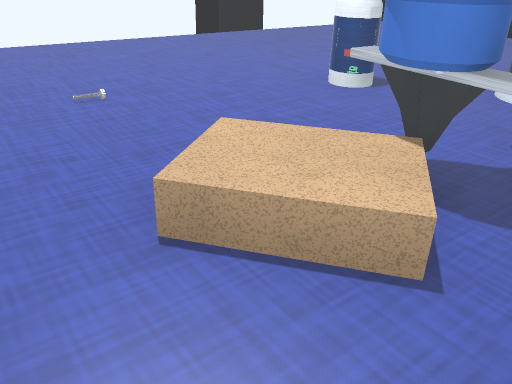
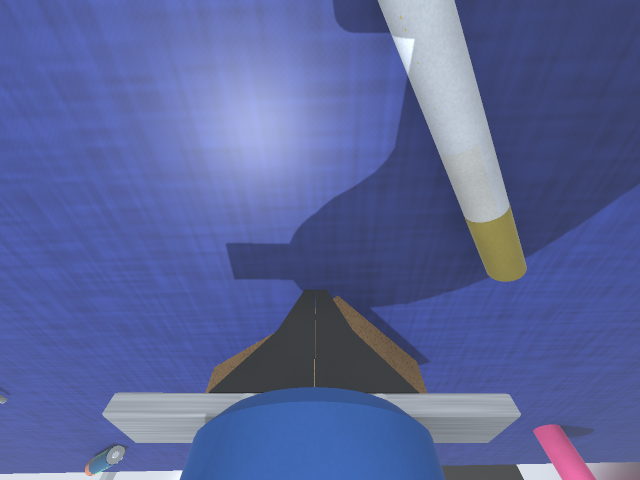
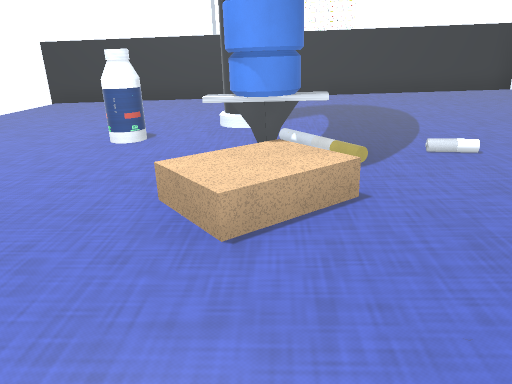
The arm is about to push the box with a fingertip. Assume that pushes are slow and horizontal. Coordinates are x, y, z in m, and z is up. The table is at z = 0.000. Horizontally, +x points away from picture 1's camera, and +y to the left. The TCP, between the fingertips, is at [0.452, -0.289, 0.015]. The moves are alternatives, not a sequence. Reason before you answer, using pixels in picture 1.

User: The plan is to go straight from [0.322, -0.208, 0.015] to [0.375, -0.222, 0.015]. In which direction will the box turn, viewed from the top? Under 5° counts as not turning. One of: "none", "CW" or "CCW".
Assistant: Center of mass: [301, 182]
Path: [313, 272] to [330, 206]
Looking along the push, its line passes 0.017 m right of the center of mass.
Pushing on the right turns it counterclockwise.
Answer: CCW

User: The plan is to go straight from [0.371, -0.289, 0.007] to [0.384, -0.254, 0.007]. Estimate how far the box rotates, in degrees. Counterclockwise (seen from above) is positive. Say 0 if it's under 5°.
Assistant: Center of mass: [301, 182]
Path: [468, 228] to [389, 213]
The line of the push goes through the center of mass.
That leaves almost no lever to turn it.
Answer: 0

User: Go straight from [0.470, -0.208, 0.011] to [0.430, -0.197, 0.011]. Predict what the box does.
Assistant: Center of mass: [301, 182]
Path: [287, 143] to [274, 166]
Looking along the push, its line passes 0.021 m right of the center of mass.
Pushing on the right turns it counterclockwise.
Answer: It slides, and turns counterclockwise by about 10° (seen from above).

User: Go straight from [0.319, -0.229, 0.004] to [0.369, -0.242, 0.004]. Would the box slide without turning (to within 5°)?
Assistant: Center of mass: [301, 182]
Path: [365, 300] to [370, 232]
Looking along the push, its line passes 0.038 m right of the center of mass.
Pushing on the right turns it counterclockwise.
Answer: No

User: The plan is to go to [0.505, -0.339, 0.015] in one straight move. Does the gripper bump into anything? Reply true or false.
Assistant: Path of the gripper's tip: [418, 150] to [463, 126]
Height above the table: 0.015 m to 0.015 m
Nothing is in the way.
Answer: false
